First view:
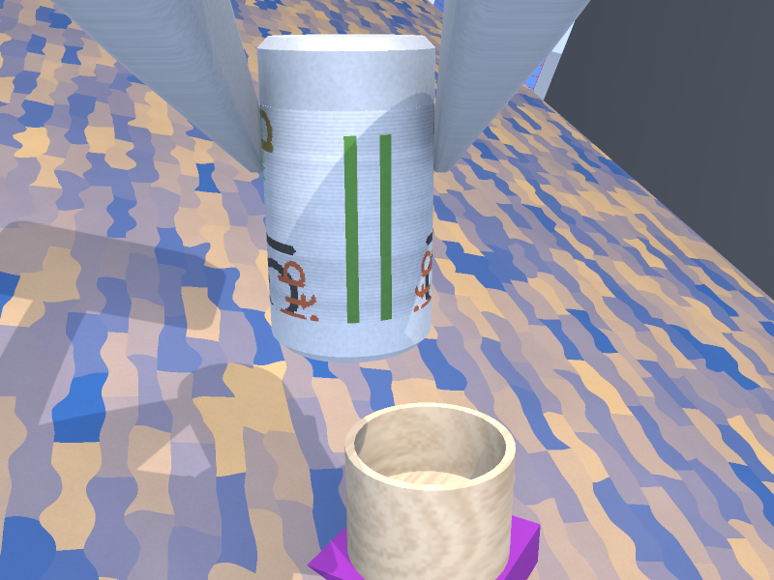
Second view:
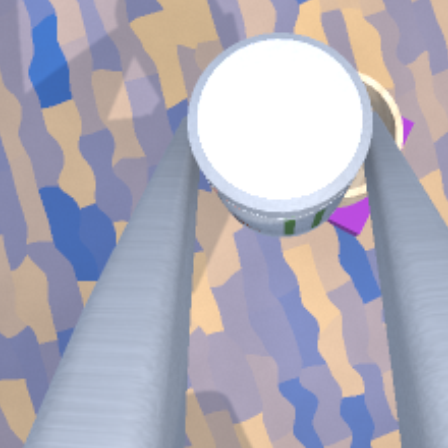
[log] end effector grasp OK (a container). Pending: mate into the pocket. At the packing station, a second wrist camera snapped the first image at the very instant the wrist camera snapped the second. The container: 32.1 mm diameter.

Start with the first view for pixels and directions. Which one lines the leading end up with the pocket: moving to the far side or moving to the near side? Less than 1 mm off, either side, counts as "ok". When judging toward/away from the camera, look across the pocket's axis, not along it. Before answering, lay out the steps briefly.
The first view: leading end at (351, 334), pocket at (429, 442)
The second view: leading end at (281, 174), pocket at (337, 131)
Let g be the gap along the axis, d the offset away from the first view's camera, and s the offset to the right in the first view
s ≈ -17.1 mm
In the first view it looks 21.1 mm out along the axis: 0.86 g + 0.51 d + 0.03 s = 21.1
In the second view it looks -14.4 mm out along the axis: 0.22 g + 0.91 d + 0.35 s = -14.4
Solving: g = 35.7 mm, d = -17.9 mm
So: Far side
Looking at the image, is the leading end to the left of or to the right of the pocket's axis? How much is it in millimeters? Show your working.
Leading end at (351, 334), pocket at (429, 442)
Gap along the axis ≈ 35.3 mm
Pushed straight in, it lands at (354, 483)
Its miss has a component of 75.1 px left
Scale that way ≈ 4.38 px/mm
Offset = 75.1 / 4.38 = 17.1 mm
So: 17.1 mm left
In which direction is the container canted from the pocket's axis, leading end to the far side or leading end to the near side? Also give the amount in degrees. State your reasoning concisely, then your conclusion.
Leading end at (351, 334)
50 mm back along its center line: (347, 81)
If it were straight, that would be at (347, 82)
The difference has a component of 0.6 px to the far side
At about 0.6 px/mm, that's 0.6 / 0.6 = 1.0 mm
Its tail end leans asin(1.0 / 50) = 1° that way, so its leading end points to the near side
So: 1 deg to the near side
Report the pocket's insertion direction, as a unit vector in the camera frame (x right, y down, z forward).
[0.00, 0.94, 0.34]
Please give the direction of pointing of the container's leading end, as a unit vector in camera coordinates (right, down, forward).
[0.00, 0.95, 0.32]
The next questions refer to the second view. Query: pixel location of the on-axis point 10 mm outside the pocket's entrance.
(339, 124)
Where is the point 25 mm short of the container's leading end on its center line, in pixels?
(281, 154)
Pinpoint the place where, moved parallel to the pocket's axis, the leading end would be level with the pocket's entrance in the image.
(282, 191)
